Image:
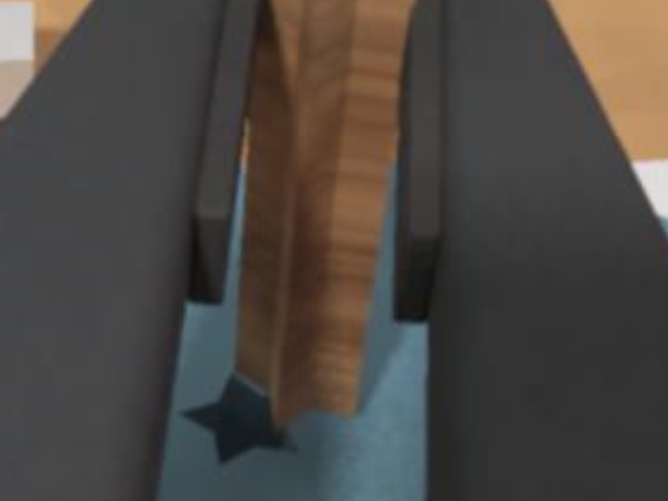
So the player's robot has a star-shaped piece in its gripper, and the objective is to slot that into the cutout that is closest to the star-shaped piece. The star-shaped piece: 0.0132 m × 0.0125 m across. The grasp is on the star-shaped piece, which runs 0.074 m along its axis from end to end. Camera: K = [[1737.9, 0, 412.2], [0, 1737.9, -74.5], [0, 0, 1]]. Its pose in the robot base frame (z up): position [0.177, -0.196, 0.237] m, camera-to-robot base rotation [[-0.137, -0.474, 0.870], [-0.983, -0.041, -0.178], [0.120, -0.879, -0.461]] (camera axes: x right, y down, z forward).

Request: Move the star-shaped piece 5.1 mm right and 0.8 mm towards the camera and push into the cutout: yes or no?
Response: No. That move goes the wrong way. Swing the star-shaped piece's tail end 15.9° away from the camera, pivoting on its leading end. Move the star-shaped piece 5.1 mm left and 0.8 mm towards the camera. Then guide it straight in.
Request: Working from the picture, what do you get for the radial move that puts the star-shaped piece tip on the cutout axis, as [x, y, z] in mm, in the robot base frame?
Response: [0.0, 5.2, 0.0]
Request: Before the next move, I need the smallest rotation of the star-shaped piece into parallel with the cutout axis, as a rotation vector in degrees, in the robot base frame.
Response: [3, 16, 0]
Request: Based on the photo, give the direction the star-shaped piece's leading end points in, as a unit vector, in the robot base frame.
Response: [0.27, -0.05, -0.96]
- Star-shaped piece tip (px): (301, 377)
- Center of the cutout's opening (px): (246, 419)
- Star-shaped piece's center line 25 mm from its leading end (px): (316, 231)
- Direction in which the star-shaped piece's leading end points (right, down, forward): [-0.10, 0.72, 0.69]
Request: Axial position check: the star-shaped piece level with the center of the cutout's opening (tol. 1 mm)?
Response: No
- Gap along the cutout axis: 5.7 mm
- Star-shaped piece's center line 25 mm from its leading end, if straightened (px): (324, 179)
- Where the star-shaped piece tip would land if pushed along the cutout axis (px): (296, 418)
